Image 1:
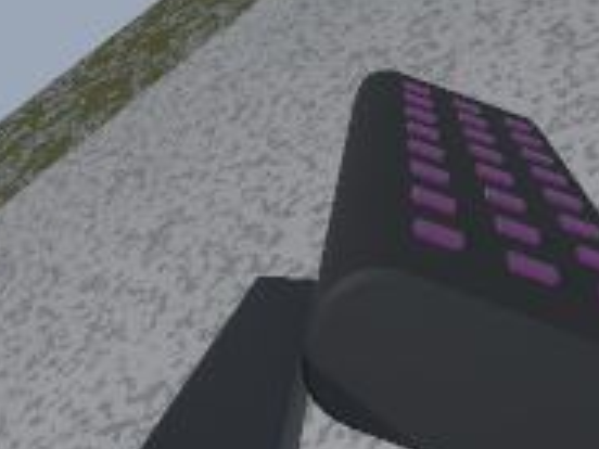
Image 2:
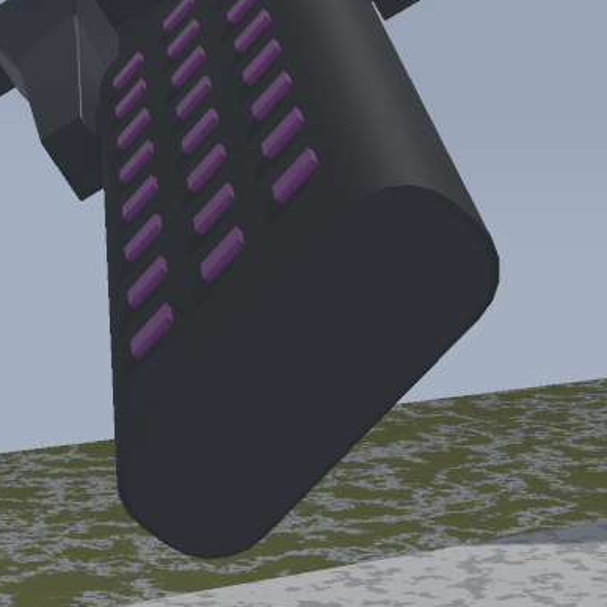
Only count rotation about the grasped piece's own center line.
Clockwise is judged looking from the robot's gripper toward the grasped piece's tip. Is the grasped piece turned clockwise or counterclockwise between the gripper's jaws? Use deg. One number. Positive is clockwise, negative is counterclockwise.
+18
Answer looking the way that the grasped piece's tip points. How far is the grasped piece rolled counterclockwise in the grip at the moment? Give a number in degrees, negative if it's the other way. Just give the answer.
-18
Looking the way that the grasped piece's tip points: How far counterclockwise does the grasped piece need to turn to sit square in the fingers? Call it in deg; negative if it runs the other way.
+18
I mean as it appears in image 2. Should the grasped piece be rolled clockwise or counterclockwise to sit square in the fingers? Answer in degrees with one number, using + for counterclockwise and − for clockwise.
-18
